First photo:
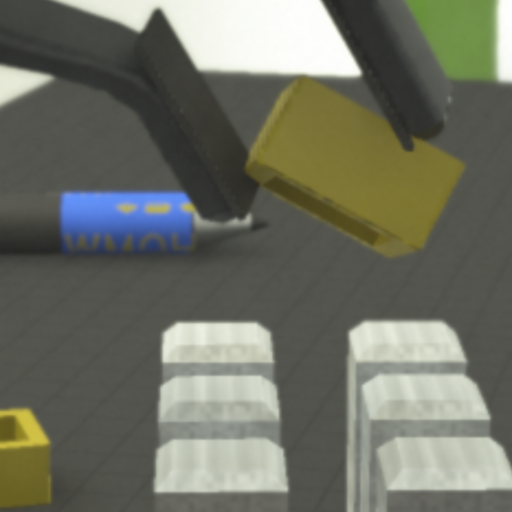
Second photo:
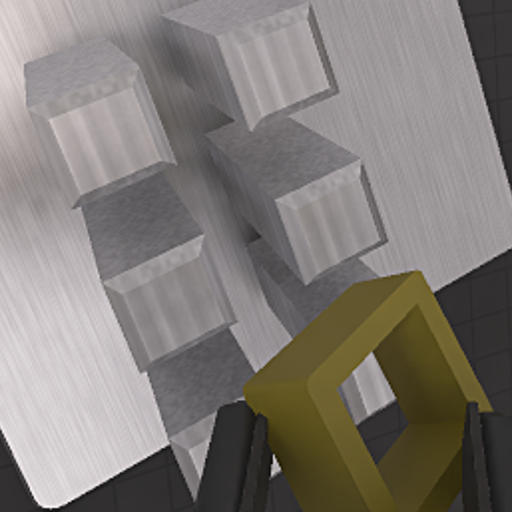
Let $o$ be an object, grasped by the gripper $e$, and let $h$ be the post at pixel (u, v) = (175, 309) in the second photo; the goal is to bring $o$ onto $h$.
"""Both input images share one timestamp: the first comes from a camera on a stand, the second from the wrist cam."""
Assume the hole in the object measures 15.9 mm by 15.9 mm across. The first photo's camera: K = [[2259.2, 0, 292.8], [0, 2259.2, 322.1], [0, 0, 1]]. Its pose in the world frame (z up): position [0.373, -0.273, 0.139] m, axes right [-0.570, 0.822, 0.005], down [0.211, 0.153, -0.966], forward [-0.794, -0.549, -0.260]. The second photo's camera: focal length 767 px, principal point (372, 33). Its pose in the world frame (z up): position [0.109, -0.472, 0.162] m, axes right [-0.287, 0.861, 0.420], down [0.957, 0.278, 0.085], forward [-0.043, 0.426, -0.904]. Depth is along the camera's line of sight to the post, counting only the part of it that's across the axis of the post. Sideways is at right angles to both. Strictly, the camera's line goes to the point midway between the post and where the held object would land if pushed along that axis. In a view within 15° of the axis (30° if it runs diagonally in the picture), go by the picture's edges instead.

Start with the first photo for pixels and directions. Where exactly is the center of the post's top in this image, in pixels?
(218, 388)
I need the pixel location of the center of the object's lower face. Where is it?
(325, 212)
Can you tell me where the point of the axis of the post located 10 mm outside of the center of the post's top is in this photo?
(218, 313)
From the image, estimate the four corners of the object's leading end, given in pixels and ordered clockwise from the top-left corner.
(237, 175), (255, 161), (421, 252), (390, 259)
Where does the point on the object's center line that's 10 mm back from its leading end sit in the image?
(364, 140)
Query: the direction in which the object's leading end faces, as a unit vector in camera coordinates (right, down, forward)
[-0.47, 0.88, -0.06]
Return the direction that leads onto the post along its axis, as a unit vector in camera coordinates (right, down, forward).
[-0.01, 0.97, 0.26]
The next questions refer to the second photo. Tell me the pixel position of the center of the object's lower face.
(344, 410)
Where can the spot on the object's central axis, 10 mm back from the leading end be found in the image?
(402, 407)
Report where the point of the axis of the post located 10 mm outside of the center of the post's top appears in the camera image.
(189, 340)
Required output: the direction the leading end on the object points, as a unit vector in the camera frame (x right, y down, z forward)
[-0.68, 0.35, 0.64]
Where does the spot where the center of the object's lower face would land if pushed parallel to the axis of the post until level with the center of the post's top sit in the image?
(279, 322)
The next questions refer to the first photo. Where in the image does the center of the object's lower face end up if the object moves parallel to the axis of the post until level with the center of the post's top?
(324, 410)
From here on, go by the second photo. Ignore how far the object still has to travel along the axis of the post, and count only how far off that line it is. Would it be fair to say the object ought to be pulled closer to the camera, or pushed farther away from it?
pulled
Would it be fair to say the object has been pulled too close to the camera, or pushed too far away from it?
pushed
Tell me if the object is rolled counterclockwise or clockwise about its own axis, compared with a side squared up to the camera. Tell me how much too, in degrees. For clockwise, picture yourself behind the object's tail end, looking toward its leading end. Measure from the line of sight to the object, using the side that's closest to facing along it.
35 deg counterclockwise
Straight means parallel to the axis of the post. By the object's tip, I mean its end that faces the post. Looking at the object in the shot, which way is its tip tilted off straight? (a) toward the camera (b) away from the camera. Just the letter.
b
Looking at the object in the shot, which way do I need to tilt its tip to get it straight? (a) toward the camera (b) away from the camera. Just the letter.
a
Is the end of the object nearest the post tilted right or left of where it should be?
left
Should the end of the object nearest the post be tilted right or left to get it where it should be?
right
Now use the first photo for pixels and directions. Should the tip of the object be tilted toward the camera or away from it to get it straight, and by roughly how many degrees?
Away from the camera, 19°
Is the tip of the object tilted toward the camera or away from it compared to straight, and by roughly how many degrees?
Toward the camera, 19°
